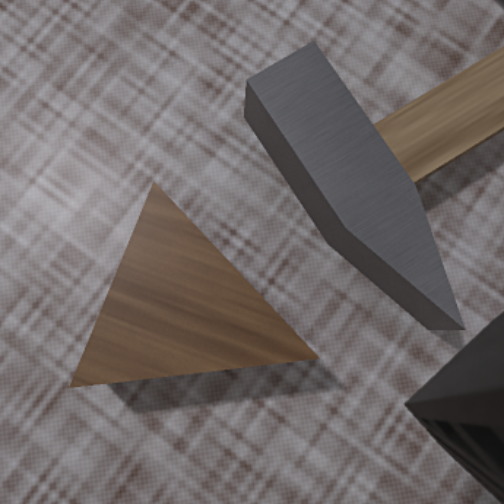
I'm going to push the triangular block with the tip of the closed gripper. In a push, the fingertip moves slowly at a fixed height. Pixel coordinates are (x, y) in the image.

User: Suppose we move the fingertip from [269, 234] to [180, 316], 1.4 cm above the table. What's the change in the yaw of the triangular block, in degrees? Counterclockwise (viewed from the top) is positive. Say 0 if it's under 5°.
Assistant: 0
